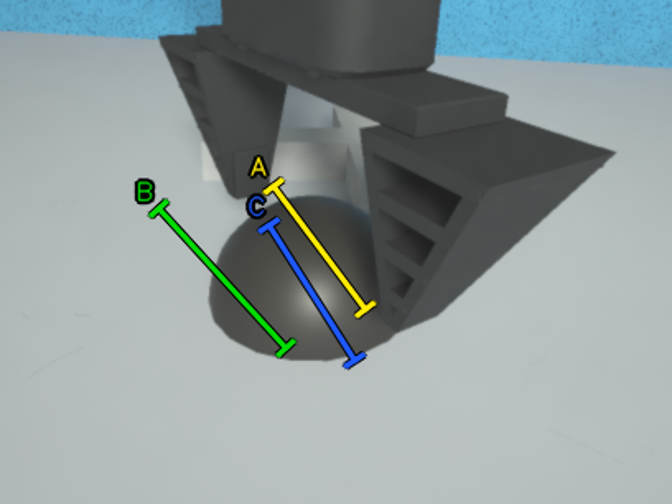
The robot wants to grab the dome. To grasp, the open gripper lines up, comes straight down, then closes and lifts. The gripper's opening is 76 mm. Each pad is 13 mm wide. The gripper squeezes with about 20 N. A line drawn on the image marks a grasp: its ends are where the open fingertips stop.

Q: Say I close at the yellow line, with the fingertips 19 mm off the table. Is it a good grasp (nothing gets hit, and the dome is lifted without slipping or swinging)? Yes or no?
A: No
